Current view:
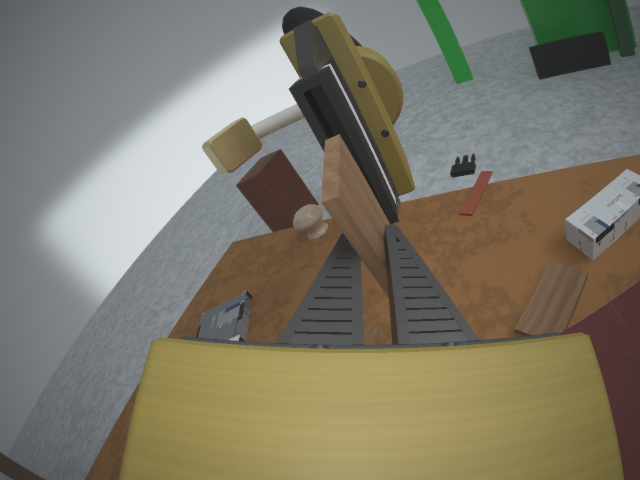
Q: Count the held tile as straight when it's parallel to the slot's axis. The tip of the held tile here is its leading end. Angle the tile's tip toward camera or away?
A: away
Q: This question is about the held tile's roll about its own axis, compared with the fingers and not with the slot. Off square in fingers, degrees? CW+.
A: -27°
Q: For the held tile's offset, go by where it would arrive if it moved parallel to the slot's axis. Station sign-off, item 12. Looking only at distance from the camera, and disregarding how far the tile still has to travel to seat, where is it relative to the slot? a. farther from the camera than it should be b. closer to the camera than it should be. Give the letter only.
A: a
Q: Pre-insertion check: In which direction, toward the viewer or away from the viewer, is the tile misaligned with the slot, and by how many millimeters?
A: Away from the viewer, 13.7 mm
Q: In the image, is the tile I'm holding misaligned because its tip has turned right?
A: No
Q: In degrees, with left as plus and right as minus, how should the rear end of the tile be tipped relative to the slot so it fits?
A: +3°
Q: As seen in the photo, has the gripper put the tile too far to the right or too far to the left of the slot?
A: It has put it too far to the right.
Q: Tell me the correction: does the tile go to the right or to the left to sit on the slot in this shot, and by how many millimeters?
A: To the left, 8.6 millimeters
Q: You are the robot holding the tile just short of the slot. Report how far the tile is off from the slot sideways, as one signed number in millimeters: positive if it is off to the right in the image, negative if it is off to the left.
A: +8.6 mm
